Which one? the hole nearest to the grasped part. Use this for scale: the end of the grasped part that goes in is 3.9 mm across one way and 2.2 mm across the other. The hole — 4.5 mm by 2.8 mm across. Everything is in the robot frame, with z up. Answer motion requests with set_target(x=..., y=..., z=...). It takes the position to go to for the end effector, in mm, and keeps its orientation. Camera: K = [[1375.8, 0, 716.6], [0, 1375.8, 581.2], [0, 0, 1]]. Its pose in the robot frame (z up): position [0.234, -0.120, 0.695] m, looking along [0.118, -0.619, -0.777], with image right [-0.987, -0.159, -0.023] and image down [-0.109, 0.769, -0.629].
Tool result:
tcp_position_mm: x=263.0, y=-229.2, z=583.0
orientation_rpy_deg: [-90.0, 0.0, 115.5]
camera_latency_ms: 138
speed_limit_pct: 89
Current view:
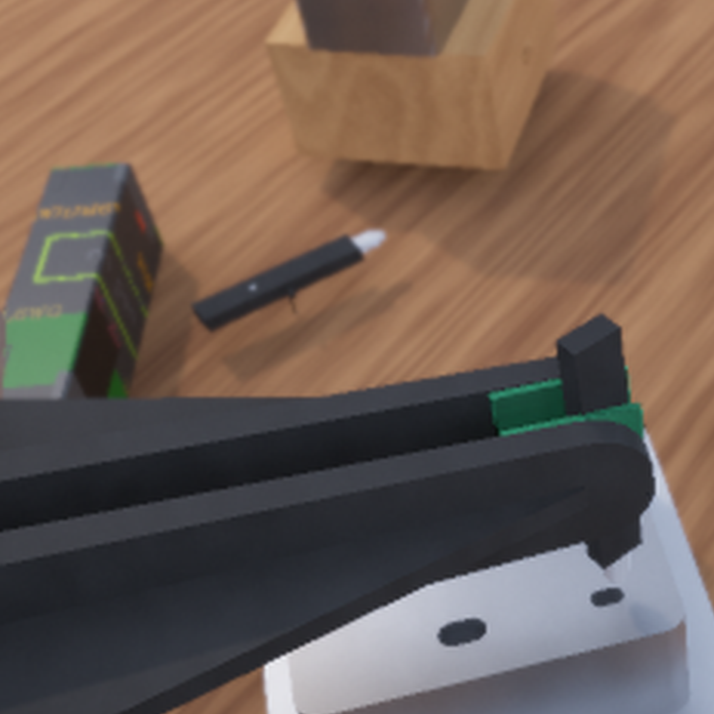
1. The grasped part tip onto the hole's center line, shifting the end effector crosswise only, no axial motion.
set_target(x=264.6, y=-228.2, z=583.0)
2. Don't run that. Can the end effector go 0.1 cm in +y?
set_target(x=263.0, y=-228.2, z=583.0)
